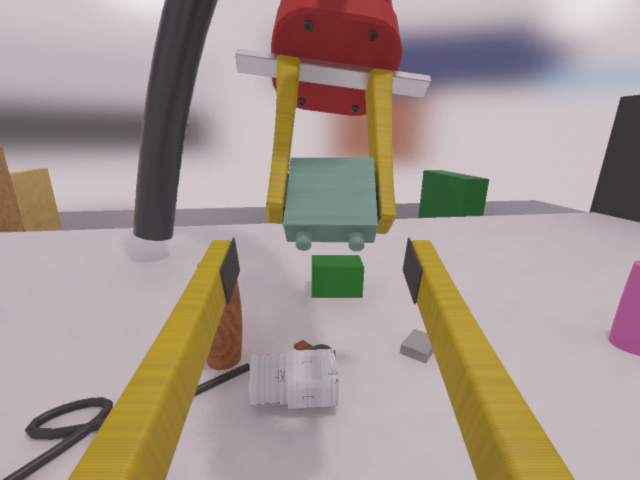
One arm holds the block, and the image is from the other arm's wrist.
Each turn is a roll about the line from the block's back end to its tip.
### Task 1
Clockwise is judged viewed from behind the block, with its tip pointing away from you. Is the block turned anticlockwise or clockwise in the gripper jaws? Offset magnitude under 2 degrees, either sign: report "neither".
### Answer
clockwise
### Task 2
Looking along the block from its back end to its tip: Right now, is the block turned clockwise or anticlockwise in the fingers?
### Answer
clockwise
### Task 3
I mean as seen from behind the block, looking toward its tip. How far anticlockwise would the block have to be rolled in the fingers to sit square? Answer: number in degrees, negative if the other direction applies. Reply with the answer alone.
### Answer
+9
